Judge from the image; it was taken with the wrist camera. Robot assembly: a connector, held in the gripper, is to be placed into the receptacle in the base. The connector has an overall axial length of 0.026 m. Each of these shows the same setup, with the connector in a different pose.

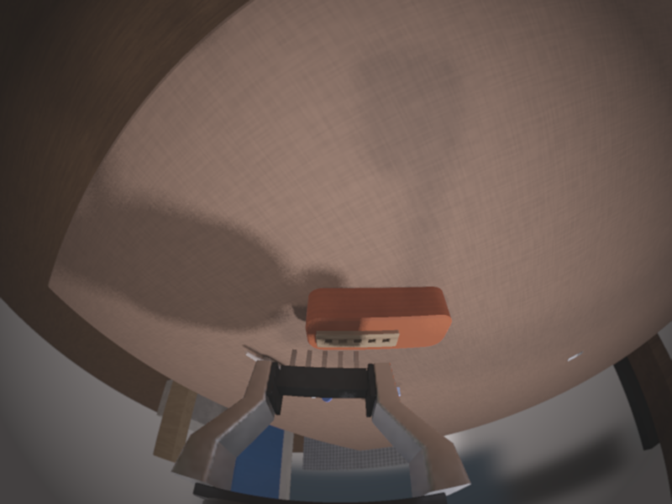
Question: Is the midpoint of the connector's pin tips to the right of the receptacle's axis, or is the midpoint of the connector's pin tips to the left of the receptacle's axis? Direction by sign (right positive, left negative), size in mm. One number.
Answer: -17.3

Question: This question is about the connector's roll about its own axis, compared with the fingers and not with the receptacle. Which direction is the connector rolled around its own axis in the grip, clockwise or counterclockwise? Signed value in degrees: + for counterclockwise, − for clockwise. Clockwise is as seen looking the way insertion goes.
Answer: 0

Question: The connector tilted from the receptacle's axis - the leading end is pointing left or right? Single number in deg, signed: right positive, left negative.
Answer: 1

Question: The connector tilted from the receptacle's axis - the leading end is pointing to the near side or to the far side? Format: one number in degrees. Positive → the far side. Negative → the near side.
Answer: 11

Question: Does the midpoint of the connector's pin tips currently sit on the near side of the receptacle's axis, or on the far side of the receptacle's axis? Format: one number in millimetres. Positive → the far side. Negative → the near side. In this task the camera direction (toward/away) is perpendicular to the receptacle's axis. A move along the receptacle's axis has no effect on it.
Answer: -5.3

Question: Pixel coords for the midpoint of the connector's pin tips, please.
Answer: (325, 352)

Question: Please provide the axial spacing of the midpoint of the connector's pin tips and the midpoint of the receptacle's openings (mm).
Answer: 9.4 mm

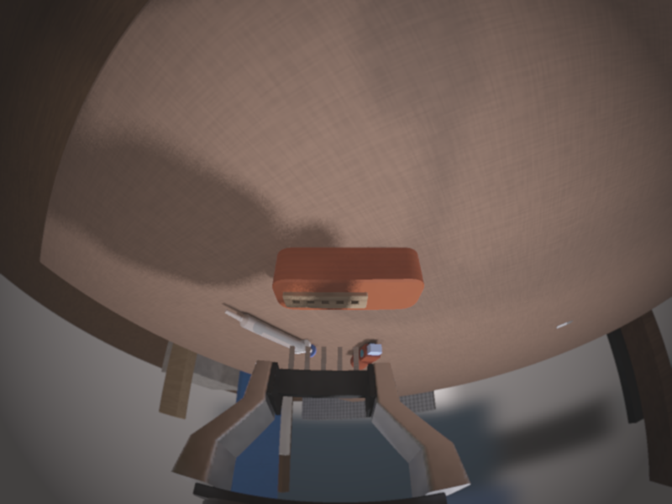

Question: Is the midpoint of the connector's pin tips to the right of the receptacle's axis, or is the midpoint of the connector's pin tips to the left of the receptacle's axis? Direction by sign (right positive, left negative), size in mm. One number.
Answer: 0.0

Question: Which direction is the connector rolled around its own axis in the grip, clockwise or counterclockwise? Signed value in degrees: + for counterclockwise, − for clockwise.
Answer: 0

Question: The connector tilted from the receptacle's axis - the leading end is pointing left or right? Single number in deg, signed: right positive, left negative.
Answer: 0

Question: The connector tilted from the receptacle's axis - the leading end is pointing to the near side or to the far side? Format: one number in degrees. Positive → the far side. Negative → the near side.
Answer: 0

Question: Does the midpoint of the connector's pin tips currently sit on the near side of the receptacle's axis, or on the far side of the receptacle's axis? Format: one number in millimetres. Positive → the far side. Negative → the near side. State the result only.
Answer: 0.0

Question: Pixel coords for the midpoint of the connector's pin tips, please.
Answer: (324, 347)

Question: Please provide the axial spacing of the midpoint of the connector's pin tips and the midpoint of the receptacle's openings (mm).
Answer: 25.7 mm

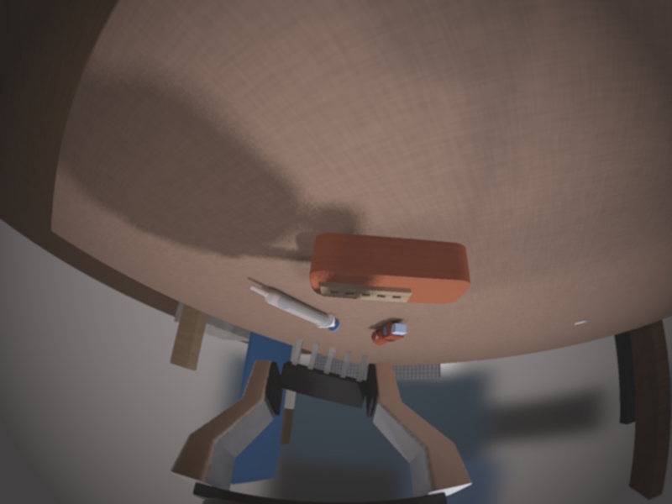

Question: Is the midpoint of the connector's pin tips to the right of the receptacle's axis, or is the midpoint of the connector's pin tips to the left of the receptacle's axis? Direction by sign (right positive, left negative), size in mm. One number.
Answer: -13.7

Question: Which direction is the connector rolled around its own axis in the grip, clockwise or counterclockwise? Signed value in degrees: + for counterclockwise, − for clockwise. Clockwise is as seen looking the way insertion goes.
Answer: 3

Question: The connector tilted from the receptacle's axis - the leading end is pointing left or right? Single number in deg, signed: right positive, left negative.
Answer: 9

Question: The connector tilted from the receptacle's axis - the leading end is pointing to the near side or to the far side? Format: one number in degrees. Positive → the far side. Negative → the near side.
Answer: -16

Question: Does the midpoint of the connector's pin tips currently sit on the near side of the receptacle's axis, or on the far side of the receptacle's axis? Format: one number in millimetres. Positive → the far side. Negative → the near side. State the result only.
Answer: 0.8

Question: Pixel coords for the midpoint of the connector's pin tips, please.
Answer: (332, 347)

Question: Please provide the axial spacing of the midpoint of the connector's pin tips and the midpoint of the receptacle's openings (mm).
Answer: 27.8 mm

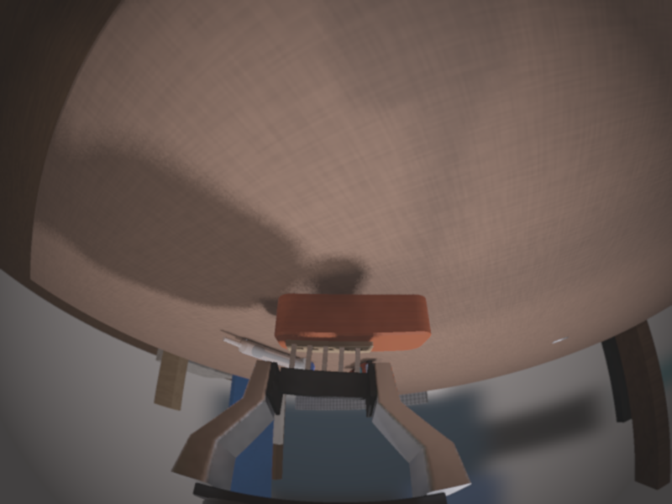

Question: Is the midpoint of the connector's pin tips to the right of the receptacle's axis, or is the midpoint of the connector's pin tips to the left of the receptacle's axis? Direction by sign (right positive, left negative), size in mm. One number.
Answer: -1.7

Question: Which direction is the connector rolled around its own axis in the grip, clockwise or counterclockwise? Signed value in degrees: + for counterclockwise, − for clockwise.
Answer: 0

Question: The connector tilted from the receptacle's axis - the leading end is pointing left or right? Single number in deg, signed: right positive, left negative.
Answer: 3

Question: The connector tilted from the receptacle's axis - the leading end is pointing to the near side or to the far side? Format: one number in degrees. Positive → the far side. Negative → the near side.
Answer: 0

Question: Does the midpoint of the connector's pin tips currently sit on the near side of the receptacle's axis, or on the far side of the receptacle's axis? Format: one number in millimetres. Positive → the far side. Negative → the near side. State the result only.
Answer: -9.4

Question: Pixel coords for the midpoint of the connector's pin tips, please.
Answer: (325, 347)

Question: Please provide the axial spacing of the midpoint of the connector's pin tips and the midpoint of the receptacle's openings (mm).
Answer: 1.0 mm
